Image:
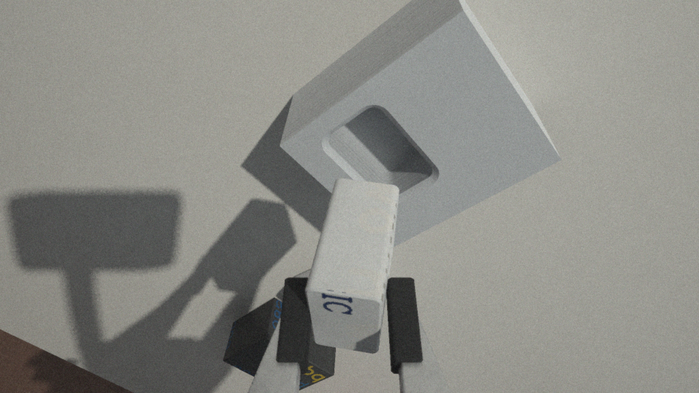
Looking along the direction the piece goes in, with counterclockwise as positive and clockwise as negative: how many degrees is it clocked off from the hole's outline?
-40.0°
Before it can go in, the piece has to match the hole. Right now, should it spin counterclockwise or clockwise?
counterclockwise
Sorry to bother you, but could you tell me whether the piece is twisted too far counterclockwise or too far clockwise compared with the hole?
Clockwise
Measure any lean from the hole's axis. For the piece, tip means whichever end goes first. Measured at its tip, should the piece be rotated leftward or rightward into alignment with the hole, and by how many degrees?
Leftward, 8.5°
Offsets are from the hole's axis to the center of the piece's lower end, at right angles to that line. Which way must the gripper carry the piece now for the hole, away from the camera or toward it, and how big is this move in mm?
Toward the camera, 3.5 mm.
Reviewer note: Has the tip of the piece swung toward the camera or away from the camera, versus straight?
The tip has swung 8.2° toward the camera.
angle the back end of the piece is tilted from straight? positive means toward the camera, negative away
-8.2°
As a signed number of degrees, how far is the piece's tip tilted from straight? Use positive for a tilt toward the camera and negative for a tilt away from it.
+8.2°
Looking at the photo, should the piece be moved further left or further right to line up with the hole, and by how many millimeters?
Further right, 5.0 mm
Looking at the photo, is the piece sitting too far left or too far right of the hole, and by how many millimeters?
Too far left, 5.0 mm
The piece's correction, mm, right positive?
5.0 mm
